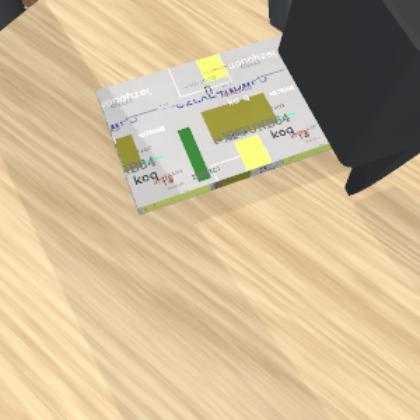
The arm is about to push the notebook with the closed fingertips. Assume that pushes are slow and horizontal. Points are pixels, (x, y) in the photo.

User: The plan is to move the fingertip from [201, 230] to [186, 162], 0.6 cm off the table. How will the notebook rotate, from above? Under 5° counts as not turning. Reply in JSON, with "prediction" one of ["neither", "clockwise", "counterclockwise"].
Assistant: {"prediction": "clockwise"}
